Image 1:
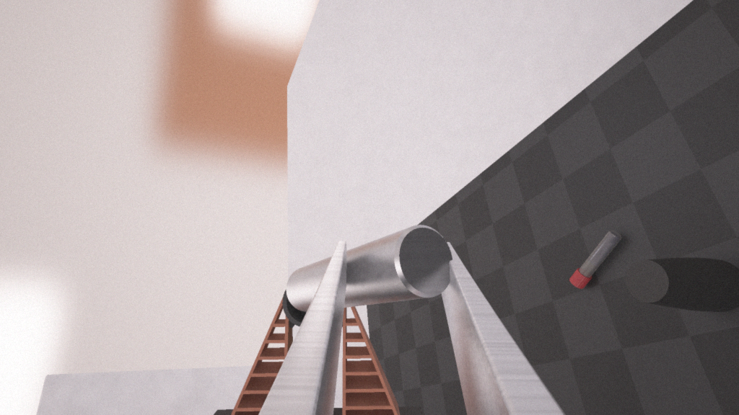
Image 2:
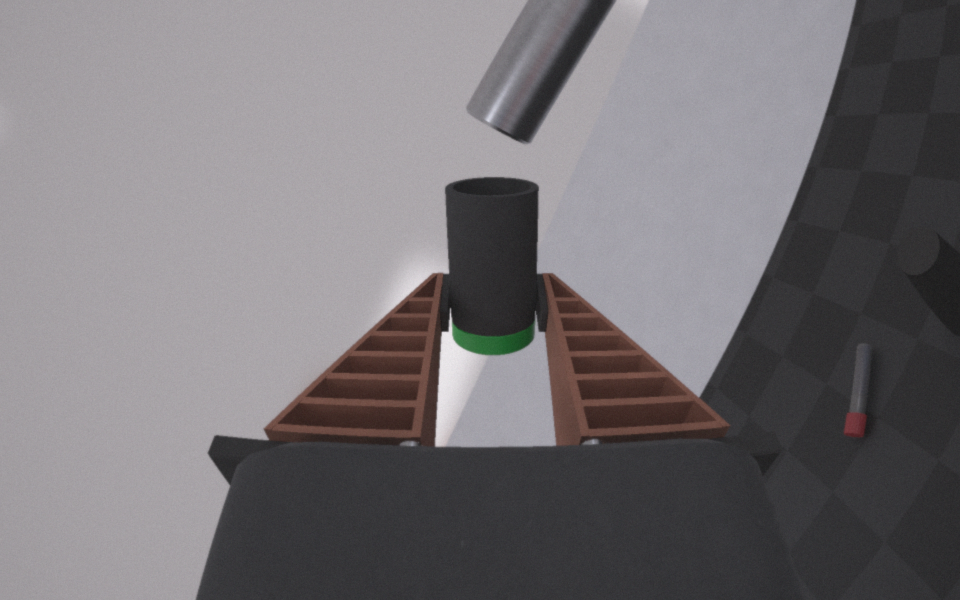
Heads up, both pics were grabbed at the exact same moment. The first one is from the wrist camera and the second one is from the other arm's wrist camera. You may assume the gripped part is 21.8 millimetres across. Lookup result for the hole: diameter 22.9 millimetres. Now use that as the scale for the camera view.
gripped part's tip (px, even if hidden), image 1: [307, 289]
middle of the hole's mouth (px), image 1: [308, 301]
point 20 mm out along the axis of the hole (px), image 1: [301, 298]
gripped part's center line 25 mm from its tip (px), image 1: [327, 284]
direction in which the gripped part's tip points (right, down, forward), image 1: [-0.49, 0.25, 0.83]
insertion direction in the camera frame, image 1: [0.01, 0.28, 0.96]
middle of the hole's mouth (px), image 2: [491, 186]
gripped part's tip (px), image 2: [496, 128]
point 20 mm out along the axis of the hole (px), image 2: [490, 118]
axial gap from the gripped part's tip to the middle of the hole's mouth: 0.017 m
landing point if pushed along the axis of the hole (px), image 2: [497, 182]
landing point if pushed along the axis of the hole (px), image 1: [311, 291]
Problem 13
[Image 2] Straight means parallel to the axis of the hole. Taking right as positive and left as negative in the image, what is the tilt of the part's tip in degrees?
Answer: -30°
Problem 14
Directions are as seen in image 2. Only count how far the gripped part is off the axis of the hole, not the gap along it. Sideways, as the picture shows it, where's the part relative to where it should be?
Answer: Too far right
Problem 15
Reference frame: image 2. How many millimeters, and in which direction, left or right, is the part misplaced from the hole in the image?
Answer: 2 mm, right
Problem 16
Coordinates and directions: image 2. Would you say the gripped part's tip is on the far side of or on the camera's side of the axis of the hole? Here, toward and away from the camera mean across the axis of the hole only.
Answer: far side
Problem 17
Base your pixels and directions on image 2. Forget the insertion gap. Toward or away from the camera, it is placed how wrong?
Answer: Too far away from the camera
